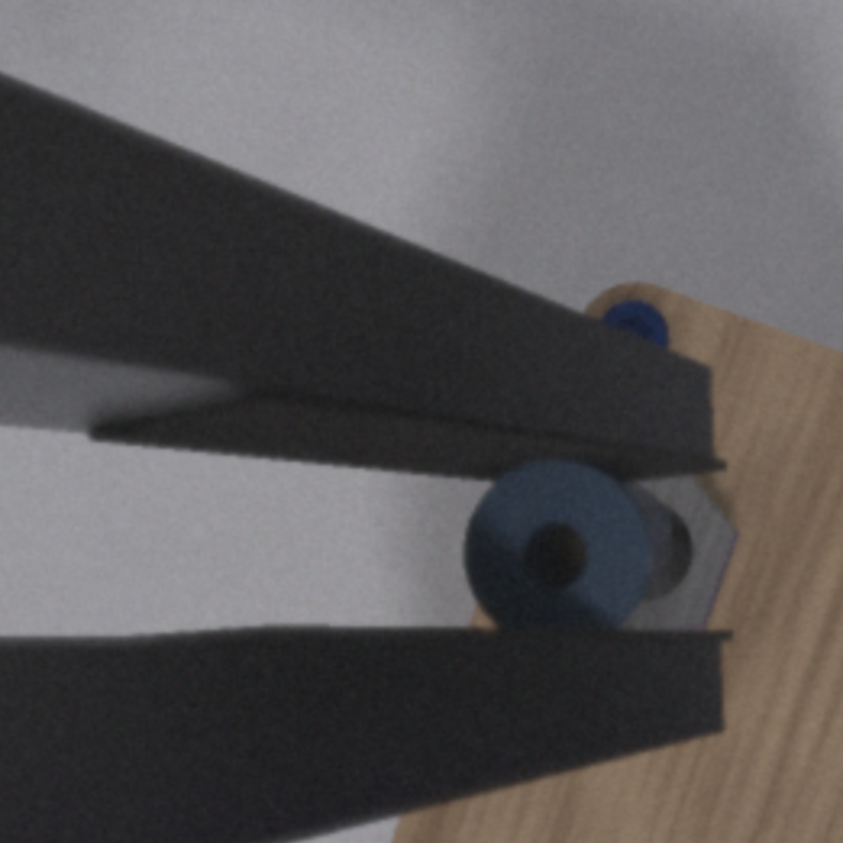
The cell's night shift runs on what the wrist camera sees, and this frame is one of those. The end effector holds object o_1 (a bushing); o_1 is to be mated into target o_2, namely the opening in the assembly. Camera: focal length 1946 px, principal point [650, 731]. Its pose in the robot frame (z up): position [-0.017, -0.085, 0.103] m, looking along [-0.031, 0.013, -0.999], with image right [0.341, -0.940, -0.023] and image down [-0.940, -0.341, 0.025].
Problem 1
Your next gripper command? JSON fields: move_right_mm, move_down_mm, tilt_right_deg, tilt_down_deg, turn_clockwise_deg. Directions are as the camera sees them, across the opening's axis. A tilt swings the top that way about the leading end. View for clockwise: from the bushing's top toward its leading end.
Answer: {"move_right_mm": 1.0, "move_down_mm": -1.3, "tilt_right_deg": 6, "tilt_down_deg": -7, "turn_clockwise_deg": 0}

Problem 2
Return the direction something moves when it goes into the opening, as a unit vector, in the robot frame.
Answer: [0.00, 0.00, -1.00]

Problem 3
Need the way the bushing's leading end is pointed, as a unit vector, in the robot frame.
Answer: [0.14, -0.06, -0.99]

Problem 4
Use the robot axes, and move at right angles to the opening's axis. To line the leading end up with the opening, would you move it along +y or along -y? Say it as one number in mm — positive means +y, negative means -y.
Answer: -0.5

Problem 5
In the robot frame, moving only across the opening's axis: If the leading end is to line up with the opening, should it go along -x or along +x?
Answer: +x
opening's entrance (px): [640, 550]
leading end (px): [614, 537]
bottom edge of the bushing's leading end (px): [615, 595]
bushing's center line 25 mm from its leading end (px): [556, 555]
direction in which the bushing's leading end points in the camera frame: [0.13, -0.14, 0.98]
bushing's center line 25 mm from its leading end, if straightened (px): [598, 507]
